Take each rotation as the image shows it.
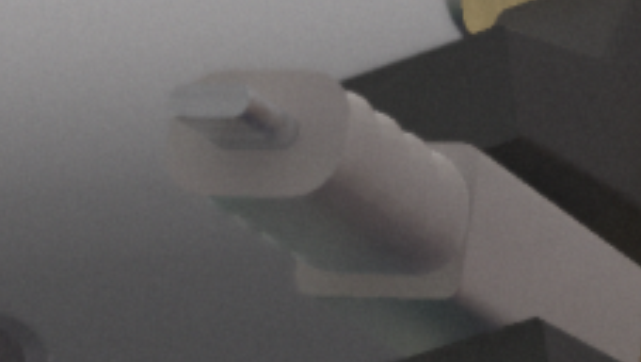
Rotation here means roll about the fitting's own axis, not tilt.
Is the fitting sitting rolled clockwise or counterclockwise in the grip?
clockwise
